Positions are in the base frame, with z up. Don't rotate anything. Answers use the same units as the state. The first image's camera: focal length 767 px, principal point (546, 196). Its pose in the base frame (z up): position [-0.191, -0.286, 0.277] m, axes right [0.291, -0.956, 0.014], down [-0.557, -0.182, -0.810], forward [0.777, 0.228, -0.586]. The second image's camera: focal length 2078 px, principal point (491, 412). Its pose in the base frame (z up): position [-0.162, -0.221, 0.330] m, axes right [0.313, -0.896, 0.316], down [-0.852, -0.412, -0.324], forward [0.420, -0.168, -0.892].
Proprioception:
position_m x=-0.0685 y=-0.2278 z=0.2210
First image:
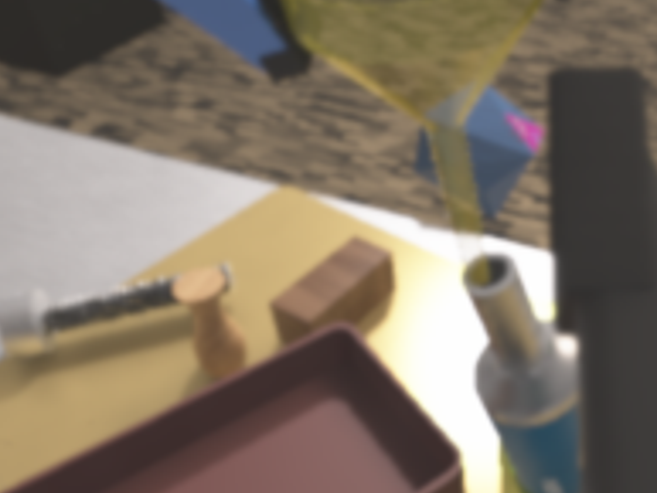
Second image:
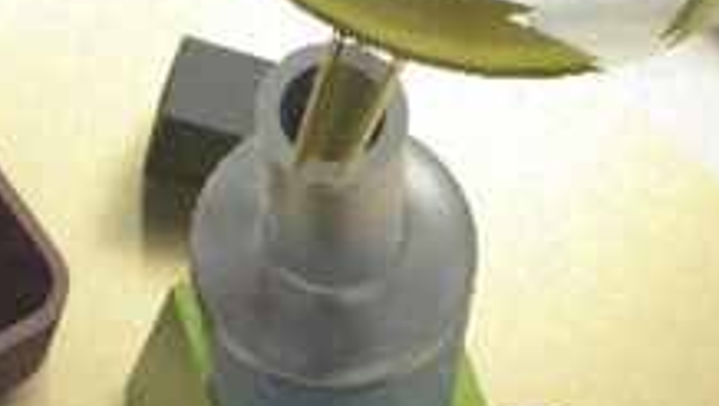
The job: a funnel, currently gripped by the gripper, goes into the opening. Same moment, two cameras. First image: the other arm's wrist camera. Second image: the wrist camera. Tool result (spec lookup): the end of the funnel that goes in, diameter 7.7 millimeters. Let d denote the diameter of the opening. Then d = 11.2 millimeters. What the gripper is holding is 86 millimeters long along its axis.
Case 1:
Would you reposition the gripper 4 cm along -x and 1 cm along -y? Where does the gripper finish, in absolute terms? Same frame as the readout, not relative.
x=-0.1085 y=-0.2378 z=0.2210
